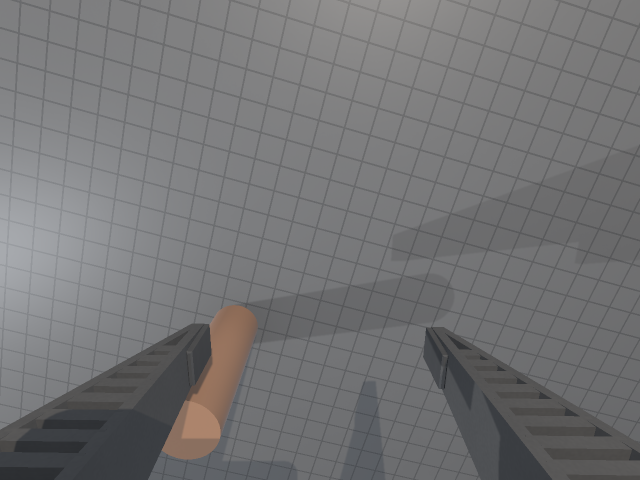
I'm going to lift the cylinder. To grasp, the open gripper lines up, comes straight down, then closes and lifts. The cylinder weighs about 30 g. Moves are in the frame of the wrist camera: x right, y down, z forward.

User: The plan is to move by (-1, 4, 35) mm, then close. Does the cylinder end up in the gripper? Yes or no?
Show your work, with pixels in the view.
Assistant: Open fingertips: (231, 325) and (398, 327)
Their height above the table: 27 mm
Way in: a finger hits the cylinder at (197, 408).
Answer: No

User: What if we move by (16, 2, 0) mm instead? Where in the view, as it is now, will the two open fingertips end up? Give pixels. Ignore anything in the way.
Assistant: (256, 344) and (469, 347)

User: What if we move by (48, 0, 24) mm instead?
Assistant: (340, 323) and (519, 325)
